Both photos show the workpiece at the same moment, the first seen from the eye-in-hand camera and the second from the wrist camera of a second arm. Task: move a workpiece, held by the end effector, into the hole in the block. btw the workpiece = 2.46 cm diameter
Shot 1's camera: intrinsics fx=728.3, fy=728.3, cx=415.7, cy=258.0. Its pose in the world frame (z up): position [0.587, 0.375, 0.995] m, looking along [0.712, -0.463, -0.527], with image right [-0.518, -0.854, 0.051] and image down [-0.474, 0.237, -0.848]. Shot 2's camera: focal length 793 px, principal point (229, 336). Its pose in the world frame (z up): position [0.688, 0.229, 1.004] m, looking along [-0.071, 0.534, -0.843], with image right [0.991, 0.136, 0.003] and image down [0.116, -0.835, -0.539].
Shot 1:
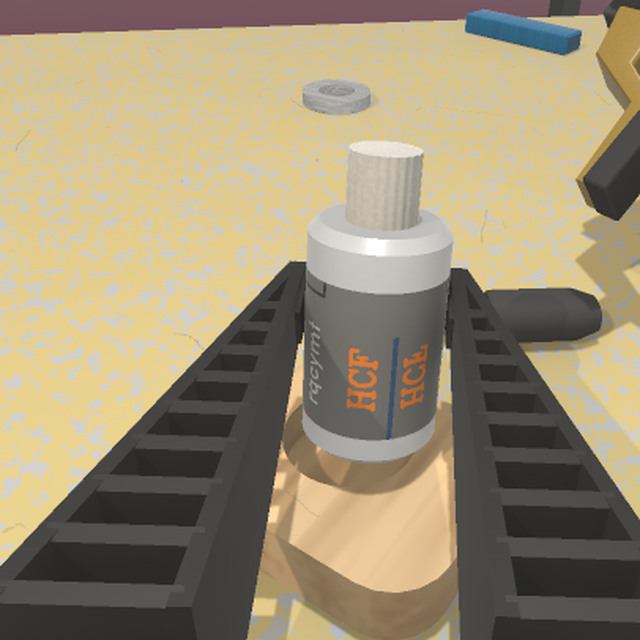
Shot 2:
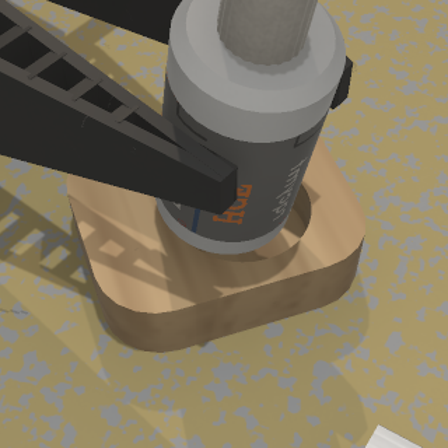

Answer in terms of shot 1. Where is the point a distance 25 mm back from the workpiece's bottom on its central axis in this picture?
(376, 308)

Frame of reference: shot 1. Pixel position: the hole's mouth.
(350, 433)

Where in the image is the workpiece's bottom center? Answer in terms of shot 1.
(368, 429)

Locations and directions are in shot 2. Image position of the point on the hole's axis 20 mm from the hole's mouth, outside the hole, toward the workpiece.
(244, 126)

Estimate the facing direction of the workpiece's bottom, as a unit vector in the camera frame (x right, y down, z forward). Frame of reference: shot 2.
[-0.14, 0.40, 0.90]

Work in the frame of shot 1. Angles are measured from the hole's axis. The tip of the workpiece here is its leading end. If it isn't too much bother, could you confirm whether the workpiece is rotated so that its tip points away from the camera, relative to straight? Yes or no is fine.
No

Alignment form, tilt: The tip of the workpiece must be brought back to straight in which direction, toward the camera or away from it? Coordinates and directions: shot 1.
The tip must be brought back 11° away from the camera.

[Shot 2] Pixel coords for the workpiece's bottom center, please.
(222, 201)

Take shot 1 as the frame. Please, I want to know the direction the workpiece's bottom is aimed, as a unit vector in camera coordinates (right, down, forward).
[-0.08, 0.93, 0.35]

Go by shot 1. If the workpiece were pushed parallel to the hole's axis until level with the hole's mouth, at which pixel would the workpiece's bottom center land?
(368, 442)

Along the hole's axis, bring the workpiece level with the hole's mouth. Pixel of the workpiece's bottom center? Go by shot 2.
(222, 213)

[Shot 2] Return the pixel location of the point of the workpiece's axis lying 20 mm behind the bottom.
(238, 131)

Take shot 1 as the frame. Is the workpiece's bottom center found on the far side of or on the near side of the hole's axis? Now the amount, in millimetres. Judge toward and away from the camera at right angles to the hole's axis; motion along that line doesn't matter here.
2.2 mm to the near side

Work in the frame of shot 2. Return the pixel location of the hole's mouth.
(242, 207)
